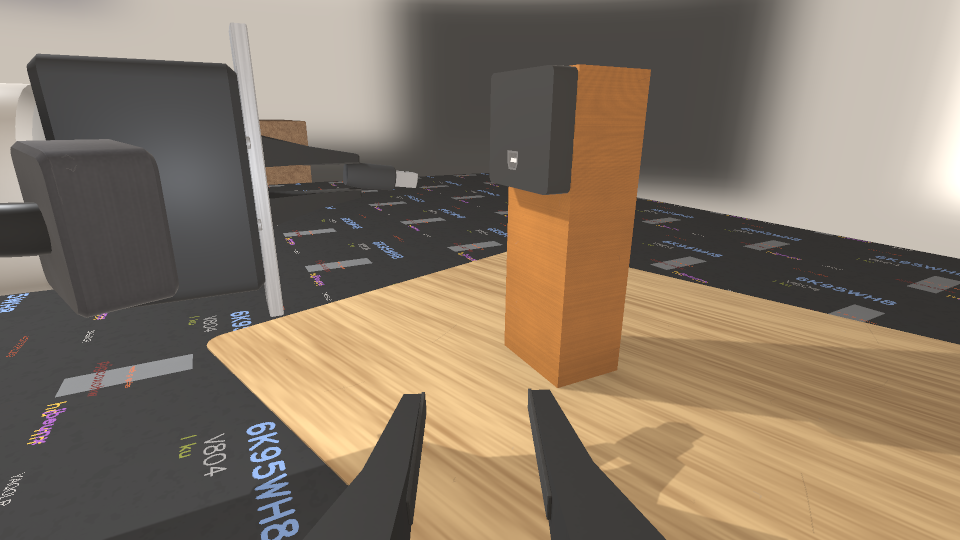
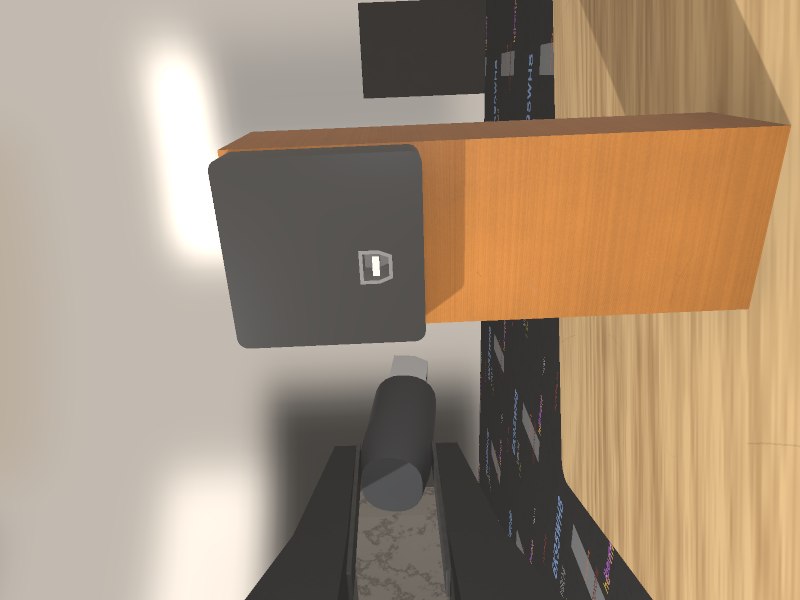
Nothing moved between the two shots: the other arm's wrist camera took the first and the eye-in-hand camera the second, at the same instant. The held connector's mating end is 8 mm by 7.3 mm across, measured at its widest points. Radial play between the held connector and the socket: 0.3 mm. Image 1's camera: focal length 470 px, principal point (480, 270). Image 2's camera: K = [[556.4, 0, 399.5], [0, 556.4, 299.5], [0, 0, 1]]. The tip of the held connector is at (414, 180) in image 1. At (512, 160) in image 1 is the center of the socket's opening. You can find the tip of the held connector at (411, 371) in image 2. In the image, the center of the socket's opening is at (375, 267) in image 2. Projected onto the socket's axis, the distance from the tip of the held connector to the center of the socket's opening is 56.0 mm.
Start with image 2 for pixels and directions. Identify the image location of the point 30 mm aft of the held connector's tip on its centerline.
(395, 463)
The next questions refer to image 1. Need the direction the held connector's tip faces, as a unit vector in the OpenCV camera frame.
[0.88, -0.01, 0.47]
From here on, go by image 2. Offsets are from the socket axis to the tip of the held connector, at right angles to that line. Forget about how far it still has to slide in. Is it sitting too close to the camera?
No
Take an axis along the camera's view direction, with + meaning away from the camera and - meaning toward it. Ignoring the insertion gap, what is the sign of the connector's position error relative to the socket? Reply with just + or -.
+
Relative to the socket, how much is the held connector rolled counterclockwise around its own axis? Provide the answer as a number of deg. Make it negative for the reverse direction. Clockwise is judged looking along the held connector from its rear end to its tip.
-0.8
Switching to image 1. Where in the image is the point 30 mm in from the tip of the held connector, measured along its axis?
(356, 175)
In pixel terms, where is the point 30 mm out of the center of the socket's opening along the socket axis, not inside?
(463, 162)
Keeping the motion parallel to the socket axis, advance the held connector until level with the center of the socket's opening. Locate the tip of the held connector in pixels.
(508, 175)
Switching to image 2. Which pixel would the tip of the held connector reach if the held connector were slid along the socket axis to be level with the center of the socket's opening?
(404, 278)
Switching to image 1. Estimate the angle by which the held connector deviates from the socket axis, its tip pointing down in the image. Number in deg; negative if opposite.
7.4
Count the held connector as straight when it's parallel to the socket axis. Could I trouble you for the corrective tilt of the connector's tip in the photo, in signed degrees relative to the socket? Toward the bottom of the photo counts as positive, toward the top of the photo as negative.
-7.4°
